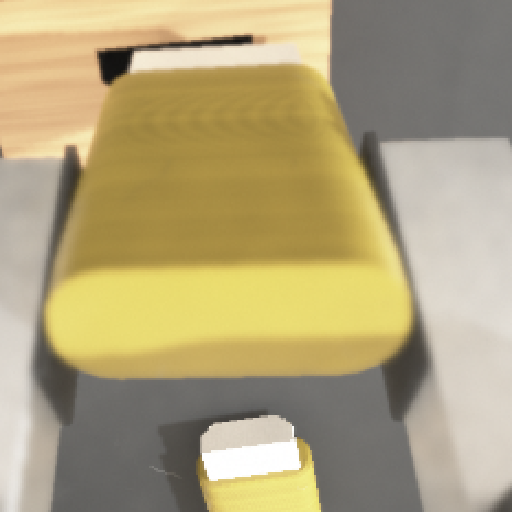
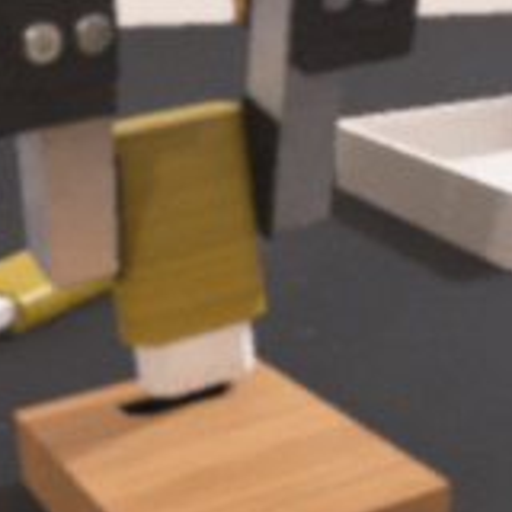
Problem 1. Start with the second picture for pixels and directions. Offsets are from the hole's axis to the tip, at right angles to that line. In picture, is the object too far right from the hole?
Yes
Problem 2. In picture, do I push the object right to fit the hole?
No
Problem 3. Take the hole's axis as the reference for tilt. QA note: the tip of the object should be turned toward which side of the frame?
Left
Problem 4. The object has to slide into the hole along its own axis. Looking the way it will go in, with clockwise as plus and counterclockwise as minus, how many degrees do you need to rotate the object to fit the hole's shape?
-1.8°
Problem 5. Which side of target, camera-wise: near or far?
Far.
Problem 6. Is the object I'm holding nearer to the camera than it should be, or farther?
It's farther than it should be.
